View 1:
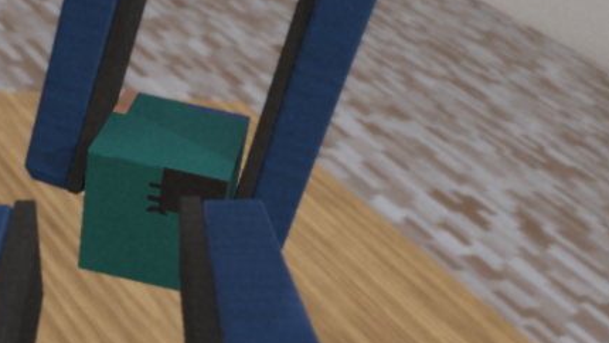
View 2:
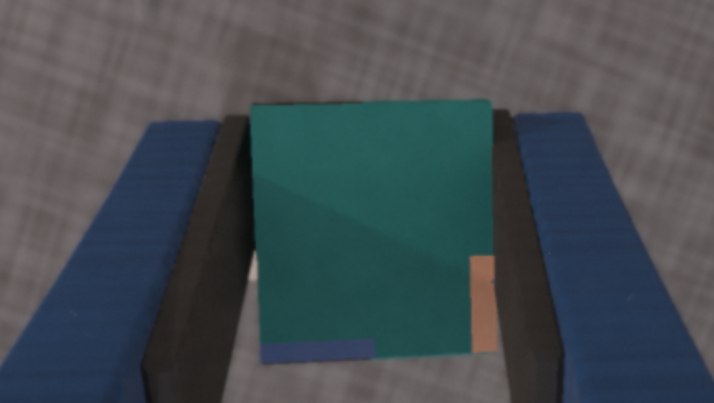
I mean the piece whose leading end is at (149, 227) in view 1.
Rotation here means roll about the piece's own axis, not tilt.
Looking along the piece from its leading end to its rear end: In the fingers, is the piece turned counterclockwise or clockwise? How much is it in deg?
counterclockwise, 6°
